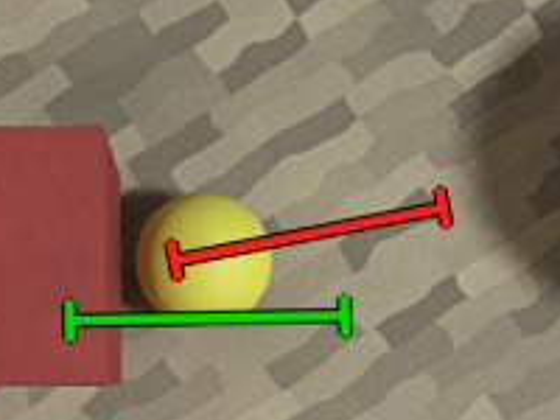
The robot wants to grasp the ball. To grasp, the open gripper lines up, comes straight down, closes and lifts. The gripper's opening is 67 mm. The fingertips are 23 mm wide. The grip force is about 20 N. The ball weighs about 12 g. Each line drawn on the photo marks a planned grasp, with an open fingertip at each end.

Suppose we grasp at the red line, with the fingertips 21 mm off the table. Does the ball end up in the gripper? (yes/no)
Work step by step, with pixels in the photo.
Open fingertips: [174, 260] and [443, 207]
Way in: a finger hits the ball at [173, 259].
Answer: no
